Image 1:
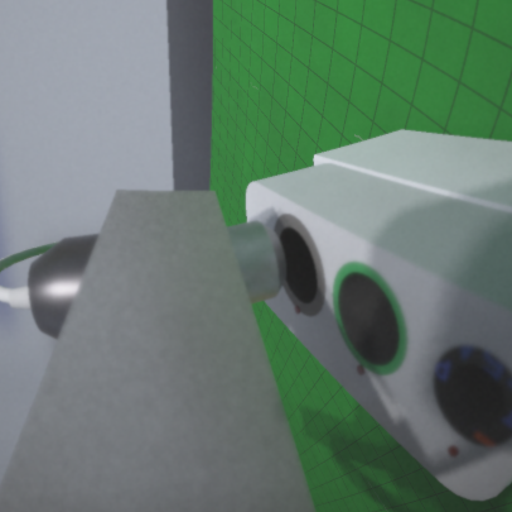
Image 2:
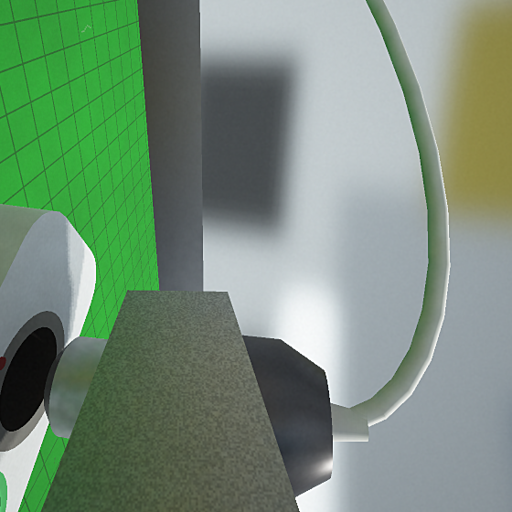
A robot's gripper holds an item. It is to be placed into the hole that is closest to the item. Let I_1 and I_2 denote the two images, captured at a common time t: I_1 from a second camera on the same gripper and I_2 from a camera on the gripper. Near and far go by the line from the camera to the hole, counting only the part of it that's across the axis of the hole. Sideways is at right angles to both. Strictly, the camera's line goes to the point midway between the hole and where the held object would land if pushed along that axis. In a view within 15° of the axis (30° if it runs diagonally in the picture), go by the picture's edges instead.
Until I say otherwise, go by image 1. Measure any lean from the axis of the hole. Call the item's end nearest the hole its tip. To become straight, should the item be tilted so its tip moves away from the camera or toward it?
It should be tilted so its tip moves away from the camera.
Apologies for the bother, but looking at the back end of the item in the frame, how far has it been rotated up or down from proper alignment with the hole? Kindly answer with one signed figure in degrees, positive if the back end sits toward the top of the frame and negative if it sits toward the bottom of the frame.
+2°
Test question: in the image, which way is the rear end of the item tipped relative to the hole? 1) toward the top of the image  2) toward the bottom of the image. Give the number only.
1
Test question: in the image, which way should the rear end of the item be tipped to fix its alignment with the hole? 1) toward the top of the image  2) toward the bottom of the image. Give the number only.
2
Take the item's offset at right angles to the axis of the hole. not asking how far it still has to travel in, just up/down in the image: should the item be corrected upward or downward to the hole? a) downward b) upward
a
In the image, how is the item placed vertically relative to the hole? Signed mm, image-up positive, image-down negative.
+3 mm
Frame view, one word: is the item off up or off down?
up
